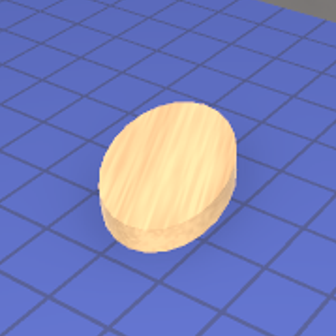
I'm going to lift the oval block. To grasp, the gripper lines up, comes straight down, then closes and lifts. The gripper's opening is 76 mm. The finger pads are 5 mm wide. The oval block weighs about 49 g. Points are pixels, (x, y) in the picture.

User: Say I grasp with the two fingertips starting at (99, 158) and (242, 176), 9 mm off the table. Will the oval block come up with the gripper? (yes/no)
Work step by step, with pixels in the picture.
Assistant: Way in: clear.
The fingers overlap it by 5 mm from their tips.
Width at the pads: 66 mm
Once gripped, the pads press on it head-on.
Weight: about 49 g
Center of mass: (170, 170), 1 mm horizontally from the middle of where it's gripped
The pads can hold that.
Answer: yes
